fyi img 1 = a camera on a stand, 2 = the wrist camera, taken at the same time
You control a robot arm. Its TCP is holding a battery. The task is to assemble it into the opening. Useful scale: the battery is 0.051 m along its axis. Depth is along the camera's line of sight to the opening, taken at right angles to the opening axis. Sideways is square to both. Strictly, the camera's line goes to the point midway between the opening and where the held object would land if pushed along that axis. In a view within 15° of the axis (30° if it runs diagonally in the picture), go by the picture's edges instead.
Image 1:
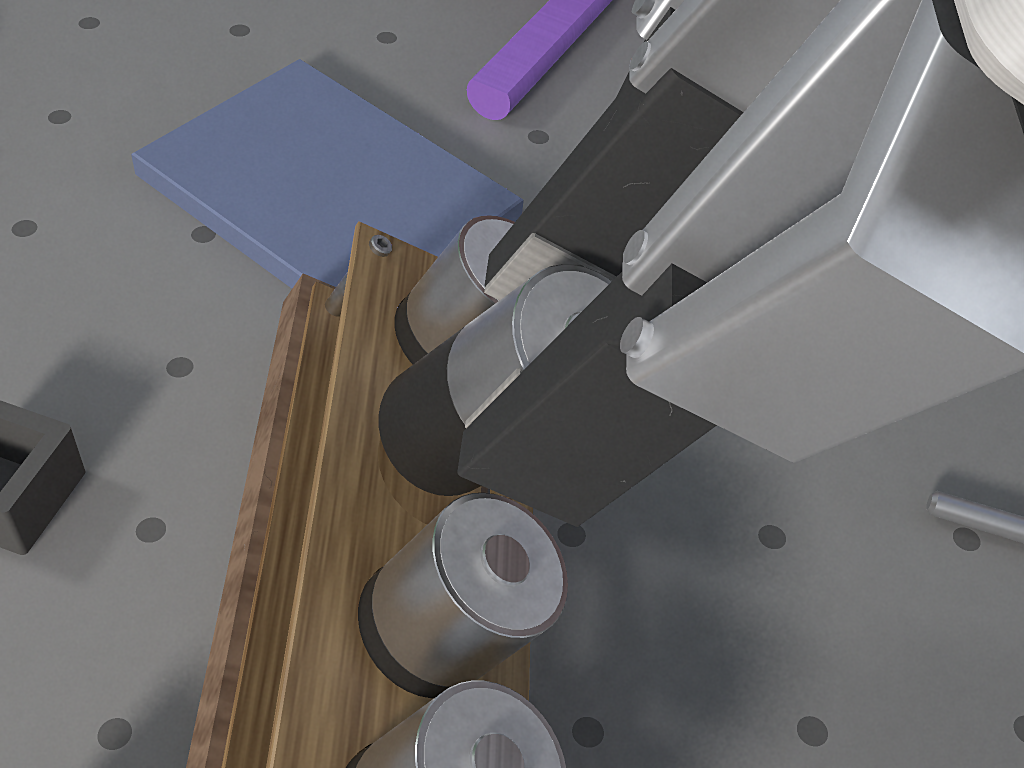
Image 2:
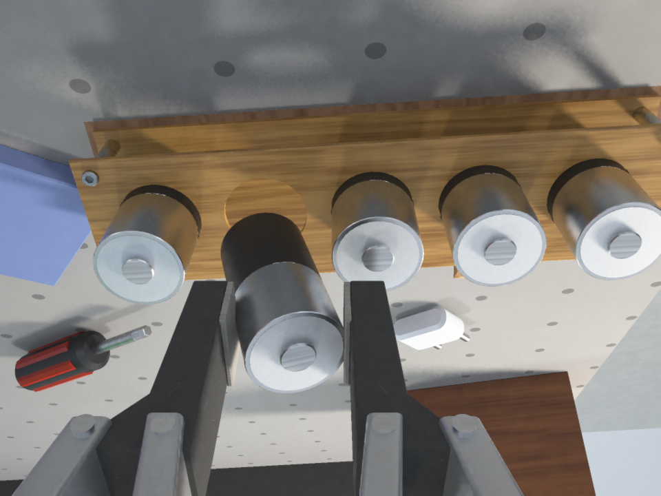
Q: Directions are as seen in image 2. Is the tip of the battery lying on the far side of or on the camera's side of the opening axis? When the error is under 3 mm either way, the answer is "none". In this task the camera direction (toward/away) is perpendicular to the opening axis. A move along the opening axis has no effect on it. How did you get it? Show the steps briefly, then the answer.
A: Image 2: leading end at (262, 248), opening at (265, 215)
Image 1: leading end at (440, 429), opening at (438, 470)
Let g be the gap along the axis, d the offset away from image 2's camera, and s the offset to the right in image 2
s ≈ 0.8 mm
In image 2 it looks 10.5 mm out along the axis: 0.52 g + 0.86 d = 10.5
In image 1 it looks 5.7 mm out along the axis: 0.68 g - 0.21 d - 0.7 s = 5.7
Solving: g = 10.9 mm, d = 5.6 mm
Answer: far side
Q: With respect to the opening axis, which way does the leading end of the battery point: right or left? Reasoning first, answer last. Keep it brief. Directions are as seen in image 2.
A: Leading end at (262, 248)
50 mm back along its center line: (297, 354)
If it were straight, that would be at (243, 362)
The difference has a component of 51.7 px right
At about 4.1 px/mm, that's 51.7 / 4.1 = 12.6 mm
Its tail end leans asin(12.6 / 50) = 15° that way, so its leading end points left
Answer: left
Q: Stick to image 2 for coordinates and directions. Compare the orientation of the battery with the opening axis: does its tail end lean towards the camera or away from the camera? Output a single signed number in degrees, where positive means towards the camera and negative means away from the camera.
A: 4
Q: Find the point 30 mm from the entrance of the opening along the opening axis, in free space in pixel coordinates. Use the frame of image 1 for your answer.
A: (518, 390)
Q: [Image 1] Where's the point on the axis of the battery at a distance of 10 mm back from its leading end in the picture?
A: (465, 414)
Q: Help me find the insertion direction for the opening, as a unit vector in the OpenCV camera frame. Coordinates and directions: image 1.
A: [-0.52, 0.53, 0.67]
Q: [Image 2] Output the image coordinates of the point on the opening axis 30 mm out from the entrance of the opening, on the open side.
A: (256, 269)
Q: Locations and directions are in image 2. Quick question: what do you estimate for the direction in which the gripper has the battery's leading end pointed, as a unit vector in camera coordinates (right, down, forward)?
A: [-0.26, -0.52, 0.82]
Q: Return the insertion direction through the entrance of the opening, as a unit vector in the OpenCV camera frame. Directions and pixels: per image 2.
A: [0.00, -0.55, 0.83]
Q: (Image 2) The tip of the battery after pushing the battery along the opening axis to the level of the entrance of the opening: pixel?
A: (265, 230)
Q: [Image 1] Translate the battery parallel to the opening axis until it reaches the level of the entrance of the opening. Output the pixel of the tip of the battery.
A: (413, 458)
